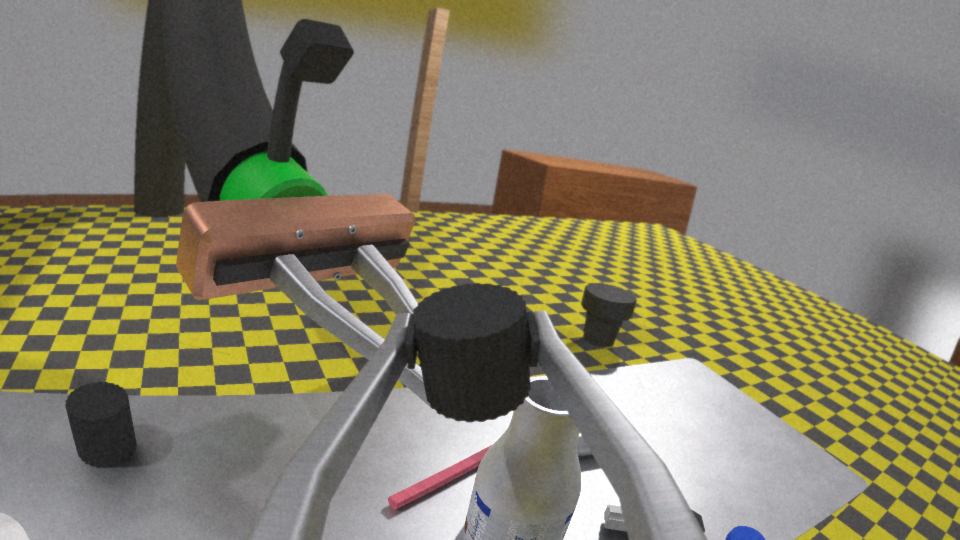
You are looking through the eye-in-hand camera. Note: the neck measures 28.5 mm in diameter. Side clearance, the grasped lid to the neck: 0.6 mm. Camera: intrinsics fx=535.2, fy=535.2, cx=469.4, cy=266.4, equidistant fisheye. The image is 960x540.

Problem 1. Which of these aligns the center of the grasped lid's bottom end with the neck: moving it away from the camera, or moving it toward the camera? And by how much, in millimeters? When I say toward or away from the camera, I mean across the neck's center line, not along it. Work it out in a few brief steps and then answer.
Leading end at (478,388), neck at (554,394)
Gap along the axis ≈ 14.8 mm
Pushed straight on, it lands at (470,424)
Its miss has a component of 48.0 px toward the camera
Scale that way ≈ 1.44 px/mm
Offset = 48.0 / 1.44 = 33.3 mm
Answer: away, 33.3 mm

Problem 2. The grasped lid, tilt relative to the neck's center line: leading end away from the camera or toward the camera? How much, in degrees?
away, 9°

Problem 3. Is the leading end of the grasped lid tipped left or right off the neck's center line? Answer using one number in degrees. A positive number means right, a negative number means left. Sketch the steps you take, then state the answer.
Leading end at (478,388)
30 mm back along its center line: (468,308)
If it were straight, that would be at (494,305)
The difference has a component of 23.3 px left
At about 3.28 px/mm, that's 23.3 / 3.28 = 7.1 mm
Its top leans asin(7.1 / 30) = 14° that way, so its leading end points right
Answer: 14

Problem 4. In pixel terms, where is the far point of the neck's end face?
(556,378)

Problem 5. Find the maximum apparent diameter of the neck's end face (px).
69 px

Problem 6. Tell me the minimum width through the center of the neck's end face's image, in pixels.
34 px

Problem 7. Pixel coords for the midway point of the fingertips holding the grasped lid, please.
(471,325)

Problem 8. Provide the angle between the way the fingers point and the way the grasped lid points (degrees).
90°

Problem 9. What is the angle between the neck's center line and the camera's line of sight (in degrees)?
60°

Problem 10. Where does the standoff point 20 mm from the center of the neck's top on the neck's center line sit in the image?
(566,350)

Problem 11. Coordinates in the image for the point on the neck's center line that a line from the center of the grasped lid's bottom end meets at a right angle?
(563,362)
